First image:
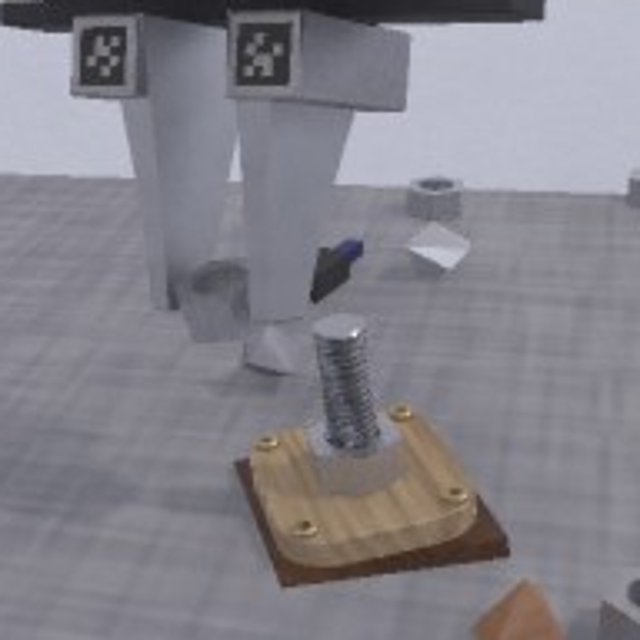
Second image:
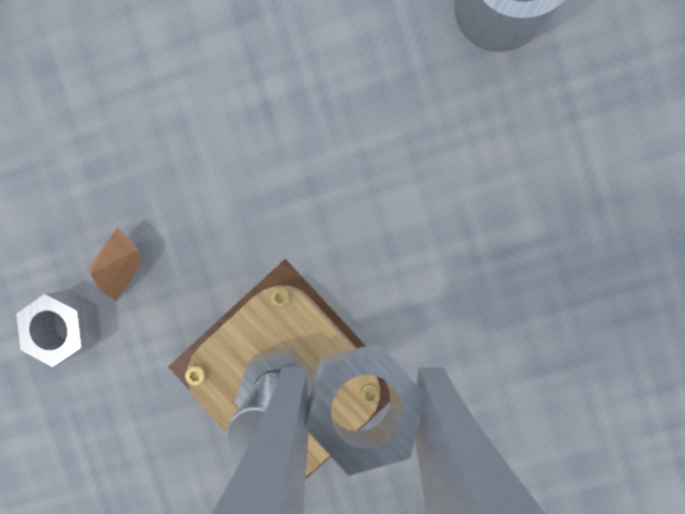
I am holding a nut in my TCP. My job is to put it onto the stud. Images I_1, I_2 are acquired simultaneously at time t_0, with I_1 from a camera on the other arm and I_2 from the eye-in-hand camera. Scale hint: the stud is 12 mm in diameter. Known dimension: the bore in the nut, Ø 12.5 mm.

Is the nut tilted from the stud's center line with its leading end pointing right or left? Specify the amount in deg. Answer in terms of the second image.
left, 4°

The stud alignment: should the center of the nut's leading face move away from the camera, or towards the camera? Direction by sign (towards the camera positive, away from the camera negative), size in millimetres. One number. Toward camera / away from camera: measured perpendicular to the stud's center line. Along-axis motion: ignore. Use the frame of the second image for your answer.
-13

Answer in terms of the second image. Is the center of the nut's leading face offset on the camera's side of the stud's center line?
yes

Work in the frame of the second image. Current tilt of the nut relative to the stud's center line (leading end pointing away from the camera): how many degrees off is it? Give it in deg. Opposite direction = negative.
7

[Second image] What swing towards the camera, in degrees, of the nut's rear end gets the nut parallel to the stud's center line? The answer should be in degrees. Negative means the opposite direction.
-7
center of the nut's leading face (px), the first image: (231, 319)
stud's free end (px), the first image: (338, 325)
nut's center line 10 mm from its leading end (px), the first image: (218, 280)
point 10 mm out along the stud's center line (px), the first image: (333, 283)
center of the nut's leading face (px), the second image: (358, 398)
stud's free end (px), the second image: (254, 436)
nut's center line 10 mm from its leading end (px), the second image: (366, 411)
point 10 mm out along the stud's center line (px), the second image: (243, 459)
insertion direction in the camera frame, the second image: [0.00, 0.00, 1.00]
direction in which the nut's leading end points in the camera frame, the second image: [-0.10, 0.10, 0.99]
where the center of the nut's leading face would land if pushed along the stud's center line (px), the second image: (358, 393)
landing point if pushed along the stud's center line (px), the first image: (233, 331)
